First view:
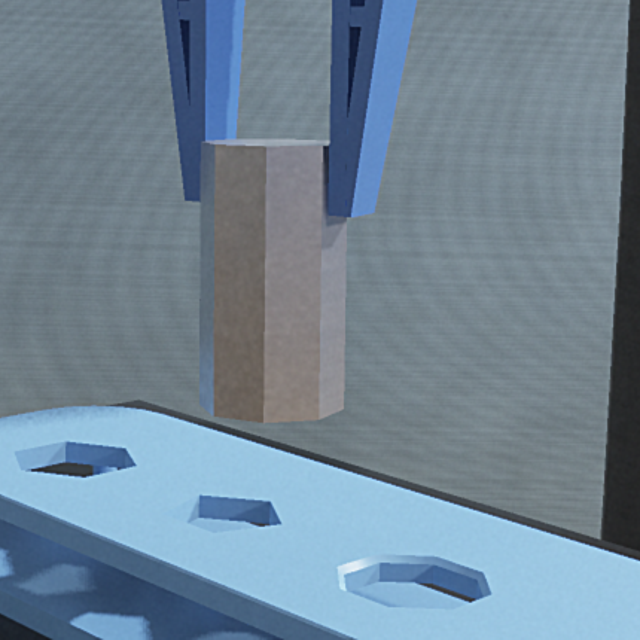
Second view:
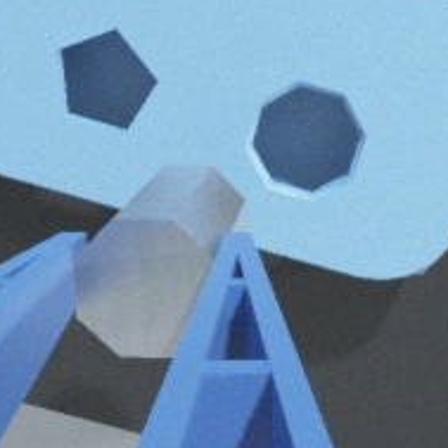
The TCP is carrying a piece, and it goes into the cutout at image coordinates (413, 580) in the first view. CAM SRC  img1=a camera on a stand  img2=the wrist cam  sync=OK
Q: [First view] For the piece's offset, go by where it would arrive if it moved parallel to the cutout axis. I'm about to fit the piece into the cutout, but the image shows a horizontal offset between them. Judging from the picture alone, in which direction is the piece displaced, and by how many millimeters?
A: Left, 22 mm.
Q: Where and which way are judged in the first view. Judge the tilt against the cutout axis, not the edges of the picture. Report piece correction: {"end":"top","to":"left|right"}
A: {"end":"top","to":"right"}
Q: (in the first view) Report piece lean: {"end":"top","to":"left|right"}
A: {"end":"top","to":"left"}
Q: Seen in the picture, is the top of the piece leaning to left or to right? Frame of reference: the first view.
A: left
